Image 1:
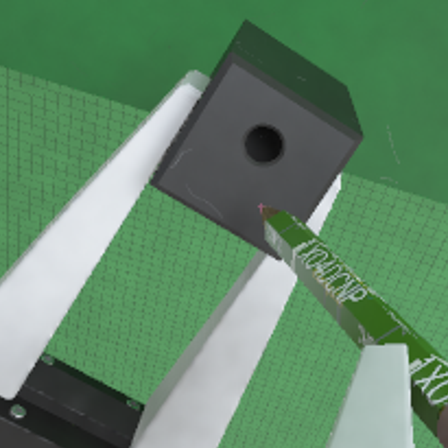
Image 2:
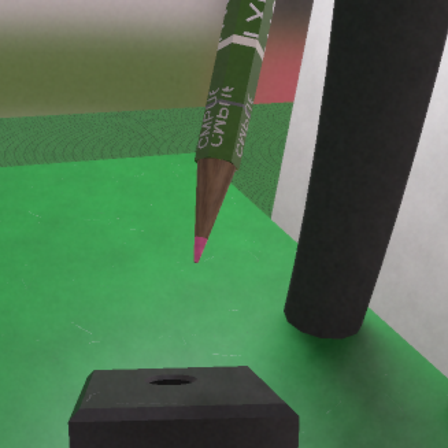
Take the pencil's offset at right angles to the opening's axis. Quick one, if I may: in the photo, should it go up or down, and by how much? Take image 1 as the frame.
Up, 8.9 mm
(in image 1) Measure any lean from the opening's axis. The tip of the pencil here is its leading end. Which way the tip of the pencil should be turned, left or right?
It should be turned to the right.
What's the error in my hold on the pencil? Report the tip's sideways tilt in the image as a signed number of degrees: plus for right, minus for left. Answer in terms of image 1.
-16.3°
